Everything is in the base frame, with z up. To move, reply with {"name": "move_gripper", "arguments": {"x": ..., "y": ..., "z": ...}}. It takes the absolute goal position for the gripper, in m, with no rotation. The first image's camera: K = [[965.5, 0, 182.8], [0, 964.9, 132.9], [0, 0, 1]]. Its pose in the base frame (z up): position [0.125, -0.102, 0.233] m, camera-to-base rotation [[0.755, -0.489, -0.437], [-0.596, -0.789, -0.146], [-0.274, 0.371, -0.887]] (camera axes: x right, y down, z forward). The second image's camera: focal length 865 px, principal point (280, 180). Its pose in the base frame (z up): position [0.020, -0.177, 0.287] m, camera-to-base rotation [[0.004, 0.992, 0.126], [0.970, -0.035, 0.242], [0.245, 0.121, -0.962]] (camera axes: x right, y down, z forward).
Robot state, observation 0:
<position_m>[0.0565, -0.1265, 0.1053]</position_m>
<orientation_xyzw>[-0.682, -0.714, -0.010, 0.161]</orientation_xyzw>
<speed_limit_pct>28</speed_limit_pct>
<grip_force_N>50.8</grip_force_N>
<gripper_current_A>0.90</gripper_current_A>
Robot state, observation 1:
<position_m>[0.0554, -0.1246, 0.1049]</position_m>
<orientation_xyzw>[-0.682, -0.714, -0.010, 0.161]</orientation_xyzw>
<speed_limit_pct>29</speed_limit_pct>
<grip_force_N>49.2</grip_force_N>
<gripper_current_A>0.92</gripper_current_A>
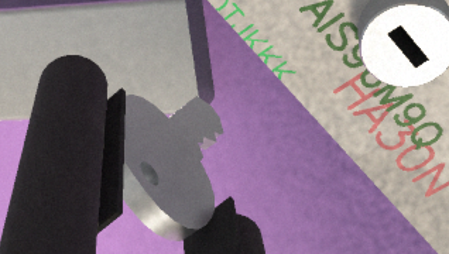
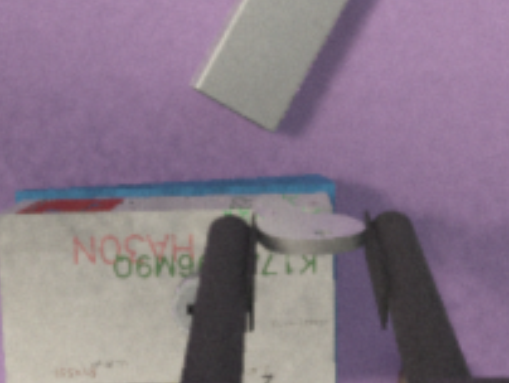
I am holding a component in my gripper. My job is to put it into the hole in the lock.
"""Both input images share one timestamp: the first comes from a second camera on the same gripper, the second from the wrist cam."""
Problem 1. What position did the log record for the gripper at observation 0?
[0.0565, -0.1265, 0.1053]
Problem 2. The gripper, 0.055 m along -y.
{"name": "move_gripper", "arguments": {"x": 0.0554, "y": -0.1796, "z": 0.1049}}
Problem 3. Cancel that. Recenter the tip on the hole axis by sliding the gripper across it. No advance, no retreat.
{"name": "move_gripper", "arguments": {"x": 0.0876, "y": -0.1415, "z": 0.1005}}
